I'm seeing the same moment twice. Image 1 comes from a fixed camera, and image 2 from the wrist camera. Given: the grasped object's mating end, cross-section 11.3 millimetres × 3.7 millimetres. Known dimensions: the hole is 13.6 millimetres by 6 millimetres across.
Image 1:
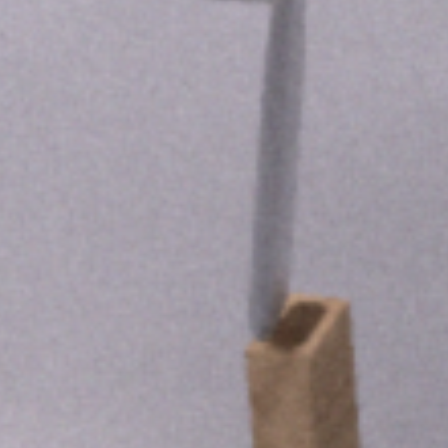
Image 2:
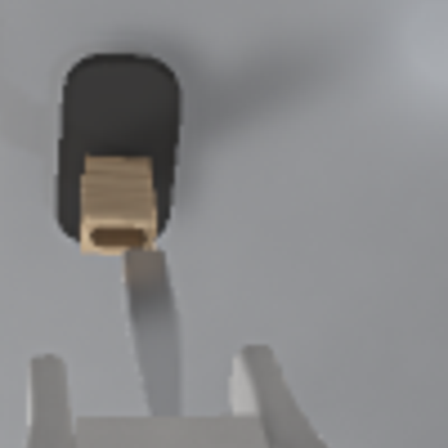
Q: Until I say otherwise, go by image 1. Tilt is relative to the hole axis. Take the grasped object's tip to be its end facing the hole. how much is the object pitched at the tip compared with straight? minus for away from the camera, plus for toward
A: -3°
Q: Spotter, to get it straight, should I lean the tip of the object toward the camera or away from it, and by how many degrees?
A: Toward the camera, 3°
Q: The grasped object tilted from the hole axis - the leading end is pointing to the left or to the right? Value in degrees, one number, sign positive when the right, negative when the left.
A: -7
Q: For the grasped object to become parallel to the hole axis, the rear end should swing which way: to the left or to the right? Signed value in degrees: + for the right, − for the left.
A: -7
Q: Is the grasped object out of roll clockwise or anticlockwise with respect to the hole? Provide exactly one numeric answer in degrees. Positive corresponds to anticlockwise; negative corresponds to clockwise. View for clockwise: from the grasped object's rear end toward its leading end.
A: 4
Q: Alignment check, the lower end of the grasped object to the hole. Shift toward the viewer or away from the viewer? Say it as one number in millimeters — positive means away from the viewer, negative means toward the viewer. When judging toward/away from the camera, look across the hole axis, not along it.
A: 4.6
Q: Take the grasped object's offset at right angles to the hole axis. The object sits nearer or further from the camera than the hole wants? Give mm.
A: Nearer, 4.6 mm.
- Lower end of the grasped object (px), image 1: (266, 329)
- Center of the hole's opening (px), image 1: (297, 324)
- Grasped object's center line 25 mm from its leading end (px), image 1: (276, 177)
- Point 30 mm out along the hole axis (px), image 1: (283, 137)
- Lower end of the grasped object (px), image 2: (143, 251)
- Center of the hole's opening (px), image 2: (118, 237)
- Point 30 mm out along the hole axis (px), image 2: (121, 302)
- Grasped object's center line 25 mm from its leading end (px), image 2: (149, 292)
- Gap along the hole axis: 2.1 mm
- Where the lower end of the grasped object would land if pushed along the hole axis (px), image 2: (143, 247)
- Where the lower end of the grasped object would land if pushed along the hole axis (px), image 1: (267, 342)
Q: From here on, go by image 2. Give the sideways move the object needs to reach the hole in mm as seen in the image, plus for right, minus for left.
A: -5.6 mm
